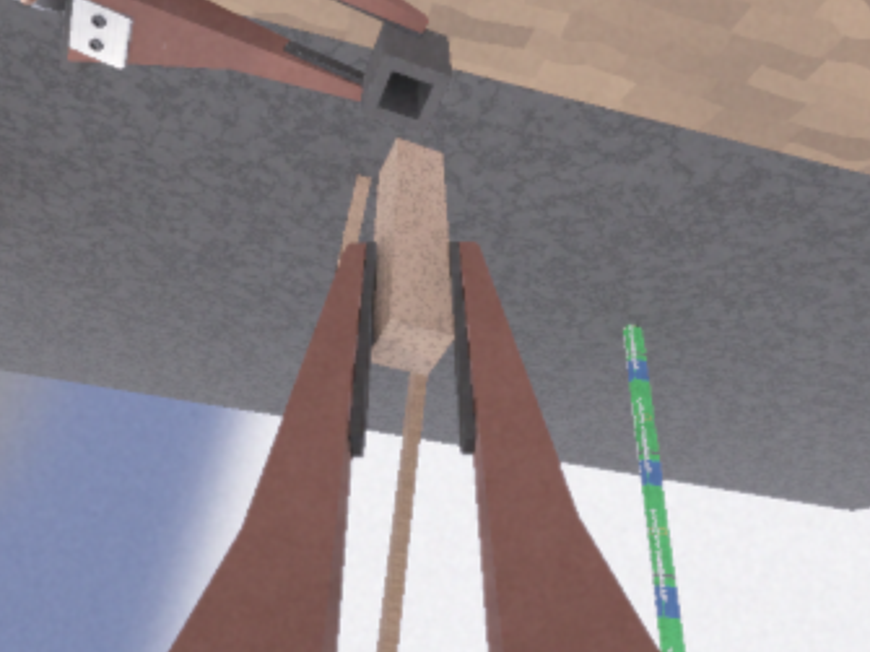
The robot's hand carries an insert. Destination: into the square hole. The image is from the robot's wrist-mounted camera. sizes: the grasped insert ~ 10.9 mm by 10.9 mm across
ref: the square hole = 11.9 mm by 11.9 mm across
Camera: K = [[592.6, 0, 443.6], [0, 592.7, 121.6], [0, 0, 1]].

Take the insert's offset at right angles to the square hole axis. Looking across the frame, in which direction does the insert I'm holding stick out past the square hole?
To the right.

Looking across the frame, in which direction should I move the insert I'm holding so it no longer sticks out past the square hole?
To the left.

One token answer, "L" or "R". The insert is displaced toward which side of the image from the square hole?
R

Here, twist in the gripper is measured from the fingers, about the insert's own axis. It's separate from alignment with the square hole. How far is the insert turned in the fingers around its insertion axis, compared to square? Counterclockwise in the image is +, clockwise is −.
-23°

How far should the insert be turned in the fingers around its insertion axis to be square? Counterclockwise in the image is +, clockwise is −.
23°

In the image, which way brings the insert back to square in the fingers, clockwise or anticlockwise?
anticlockwise
